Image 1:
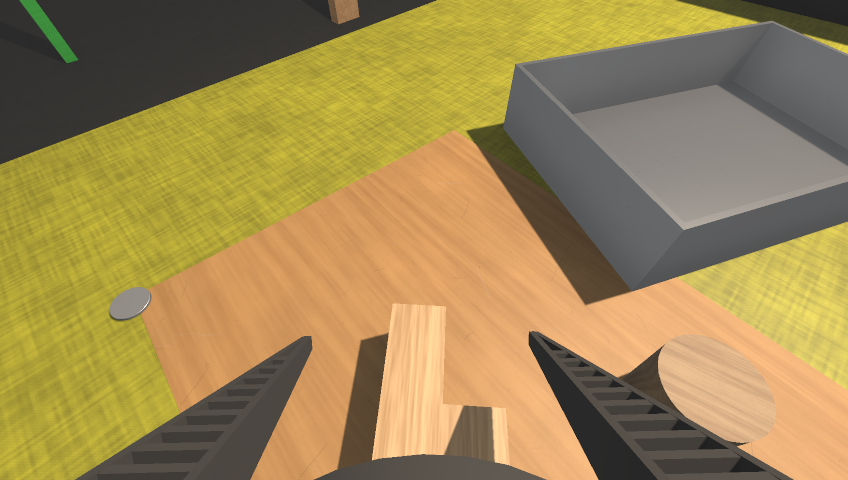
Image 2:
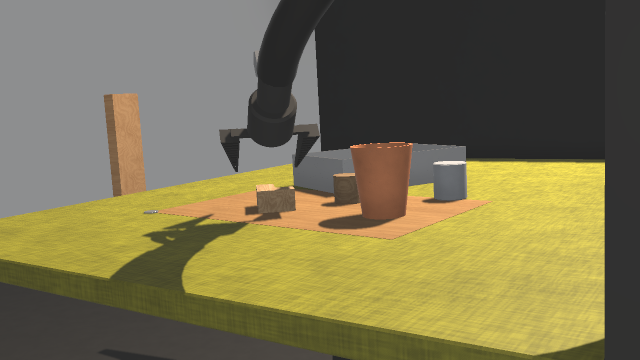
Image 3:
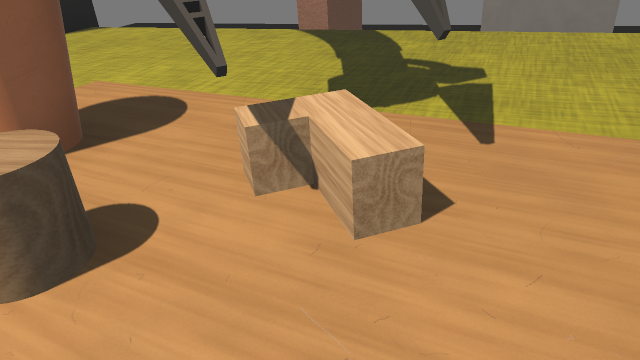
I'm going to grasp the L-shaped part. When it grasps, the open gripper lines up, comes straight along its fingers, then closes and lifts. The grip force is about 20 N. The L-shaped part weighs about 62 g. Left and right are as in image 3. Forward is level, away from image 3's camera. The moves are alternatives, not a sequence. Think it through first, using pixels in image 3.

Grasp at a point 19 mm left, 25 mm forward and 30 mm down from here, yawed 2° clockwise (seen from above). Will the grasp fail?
Open fingertips: [204, 127] and [389, 92]
Their height above the table: 33 mm
Way in: clear.
The fingers overlap it by 5 mm from their tips.
Width at the pads: 56 mm
Once gripped, the pads press on it about 5° from head-on.
Weight: about 62 g
Center of mass: [328, 151]
The pads can hold that.
Answer: No.

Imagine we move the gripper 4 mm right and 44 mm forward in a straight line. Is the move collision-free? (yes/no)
Path of the gripper's tip: [343, 51] to [347, 30]
Height above the table: 64 mm to 64 mm
Nothing is in the way.
Answer: yes

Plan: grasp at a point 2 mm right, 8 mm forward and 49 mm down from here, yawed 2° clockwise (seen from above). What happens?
Open fingertips: [251, 181] and [436, 139]
Their height above the table: 14 mm
Way in: clear.
The fingers overlap it by 34 mm from their tips.
Width at the pads: 58 mm
Once gripped, the pads press on it about 5° from head-on.
Weight: about 62 g
Center of mass: [328, 151]
The pads can hold that.
Answer: It's held firmly, and lifts cleanly.

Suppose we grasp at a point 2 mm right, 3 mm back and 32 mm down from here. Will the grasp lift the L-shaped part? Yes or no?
Open fingertips: [244, 157] and [442, 111]
Their height above the table: 31 mm
Way in: clear.
The fingers overlap it by 8 mm from their tips.
Width at the pads: 29 mm
Once gripped, the pads press on it about 5° from head-on.
Weight: about 62 g
Center of mass: [328, 151]
The pads can hold that.
Answer: Yes

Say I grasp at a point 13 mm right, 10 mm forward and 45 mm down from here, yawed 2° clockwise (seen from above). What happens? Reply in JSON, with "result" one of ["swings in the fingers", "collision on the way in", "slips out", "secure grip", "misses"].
Open fingertips: [277, 167] and [459, 127]
Their height above the table: 19 mm
Way in: a finger hits the L-shaped part at [259, 117].
Answer: {"result": "collision on the way in"}
